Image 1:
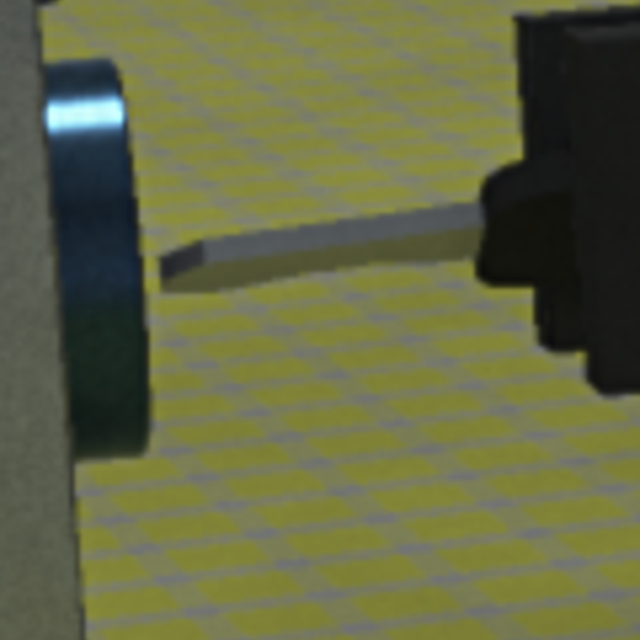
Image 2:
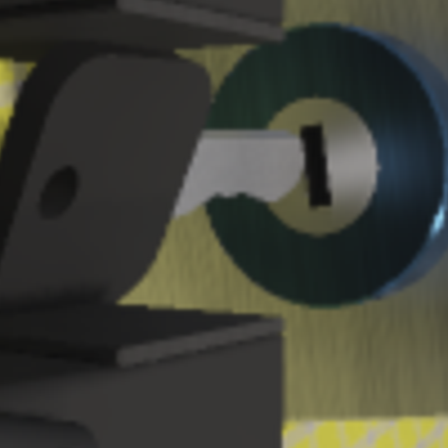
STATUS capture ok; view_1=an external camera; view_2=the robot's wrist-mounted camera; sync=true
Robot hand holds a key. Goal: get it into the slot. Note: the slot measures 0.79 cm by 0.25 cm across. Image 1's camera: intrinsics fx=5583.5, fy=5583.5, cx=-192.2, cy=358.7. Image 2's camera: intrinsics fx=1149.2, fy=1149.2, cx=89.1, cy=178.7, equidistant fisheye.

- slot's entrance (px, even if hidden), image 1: [130, 256]
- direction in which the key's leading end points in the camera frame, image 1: [-0.99, 0.14, -0.01]
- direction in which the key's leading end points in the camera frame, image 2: [0.59, -0.04, 0.81]
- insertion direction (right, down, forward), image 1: [-1.00, 0.08, 0.00]
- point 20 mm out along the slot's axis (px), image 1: [419, 232]
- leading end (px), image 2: [293, 169]
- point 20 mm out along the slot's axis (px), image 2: [201, 168]
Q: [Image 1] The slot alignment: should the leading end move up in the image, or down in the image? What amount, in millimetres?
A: up, 1 mm
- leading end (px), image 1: [159, 274]
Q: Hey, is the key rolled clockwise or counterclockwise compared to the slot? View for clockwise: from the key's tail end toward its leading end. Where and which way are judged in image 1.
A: clockwise
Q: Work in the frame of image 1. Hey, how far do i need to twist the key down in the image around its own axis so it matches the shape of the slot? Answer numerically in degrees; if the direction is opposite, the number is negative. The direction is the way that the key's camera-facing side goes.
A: +32
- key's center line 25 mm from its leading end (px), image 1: [517, 224]
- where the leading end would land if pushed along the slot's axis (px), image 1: [132, 276]
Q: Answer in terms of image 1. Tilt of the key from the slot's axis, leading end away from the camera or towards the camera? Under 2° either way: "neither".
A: neither
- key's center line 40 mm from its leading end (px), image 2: [27, 185]
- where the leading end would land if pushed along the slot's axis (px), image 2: [302, 168]
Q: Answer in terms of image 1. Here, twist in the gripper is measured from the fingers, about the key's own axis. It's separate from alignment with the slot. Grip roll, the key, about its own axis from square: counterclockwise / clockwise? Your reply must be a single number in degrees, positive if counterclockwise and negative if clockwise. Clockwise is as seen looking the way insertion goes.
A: -24
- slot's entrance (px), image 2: [315, 165]
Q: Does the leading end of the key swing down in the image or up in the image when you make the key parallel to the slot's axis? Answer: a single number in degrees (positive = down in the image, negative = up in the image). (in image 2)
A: +1
